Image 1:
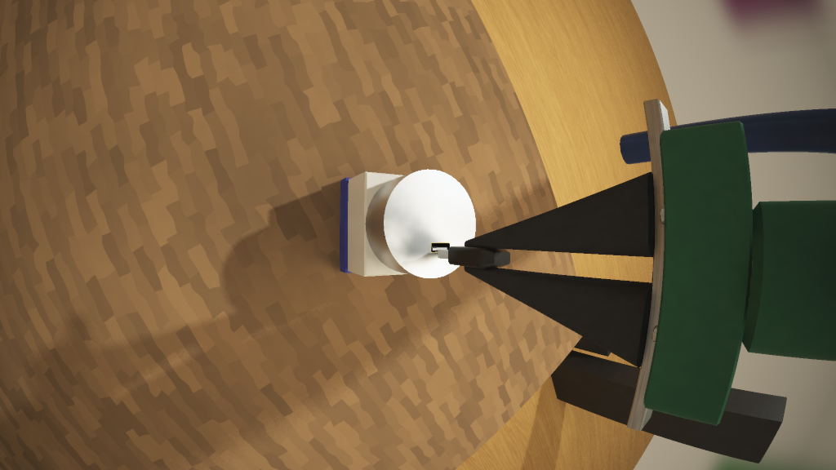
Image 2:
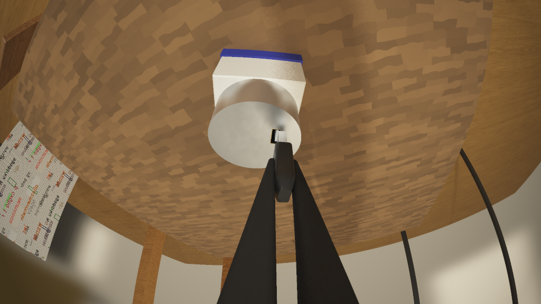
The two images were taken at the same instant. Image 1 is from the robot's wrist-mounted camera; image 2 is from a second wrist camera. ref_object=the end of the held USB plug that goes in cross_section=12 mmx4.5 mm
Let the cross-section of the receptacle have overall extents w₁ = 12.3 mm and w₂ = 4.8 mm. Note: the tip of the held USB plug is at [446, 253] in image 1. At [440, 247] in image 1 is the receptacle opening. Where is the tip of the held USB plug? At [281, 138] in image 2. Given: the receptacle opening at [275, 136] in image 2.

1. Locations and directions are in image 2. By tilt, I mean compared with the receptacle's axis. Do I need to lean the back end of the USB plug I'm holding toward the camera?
No.
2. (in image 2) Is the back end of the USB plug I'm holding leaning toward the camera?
Yes.
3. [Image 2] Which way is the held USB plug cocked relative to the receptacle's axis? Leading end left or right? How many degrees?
Left, 1°
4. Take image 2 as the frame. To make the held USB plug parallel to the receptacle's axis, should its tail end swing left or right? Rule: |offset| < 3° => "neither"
neither
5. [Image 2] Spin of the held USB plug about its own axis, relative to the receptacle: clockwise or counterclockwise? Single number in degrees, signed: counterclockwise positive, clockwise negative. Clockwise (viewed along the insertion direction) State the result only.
0
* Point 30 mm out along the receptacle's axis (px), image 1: [475, 249]
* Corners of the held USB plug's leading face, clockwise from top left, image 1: [437, 249], [454, 249], [454, 257], [437, 258]
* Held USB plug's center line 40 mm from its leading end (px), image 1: [500, 258]
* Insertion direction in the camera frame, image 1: [-0.50, 0.00, 0.87]
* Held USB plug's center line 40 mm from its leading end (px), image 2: [284, 194]
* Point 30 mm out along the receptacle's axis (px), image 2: [275, 176]
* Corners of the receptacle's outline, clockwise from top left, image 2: [272, 129], [280, 129], [277, 143], [270, 143]
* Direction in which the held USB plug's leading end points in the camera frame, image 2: [0.00, -0.71, 0.70]
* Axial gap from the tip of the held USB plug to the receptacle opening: 0.0030 m
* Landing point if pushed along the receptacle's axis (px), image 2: [281, 135]
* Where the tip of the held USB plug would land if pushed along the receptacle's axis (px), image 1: [443, 253]
